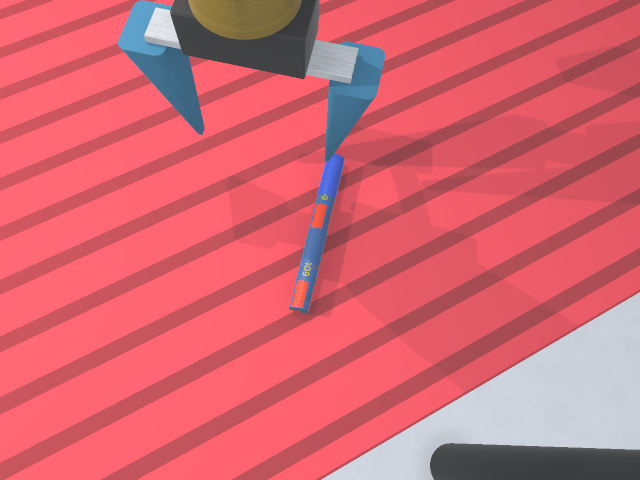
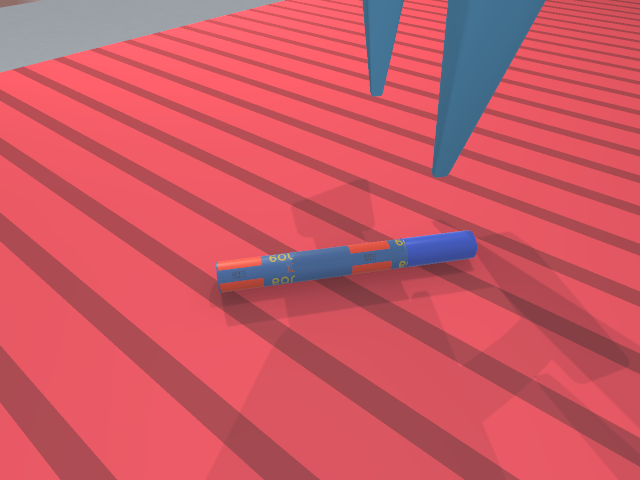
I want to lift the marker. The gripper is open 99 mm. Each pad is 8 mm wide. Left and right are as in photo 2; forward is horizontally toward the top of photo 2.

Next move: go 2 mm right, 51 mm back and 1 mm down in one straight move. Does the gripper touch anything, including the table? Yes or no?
No
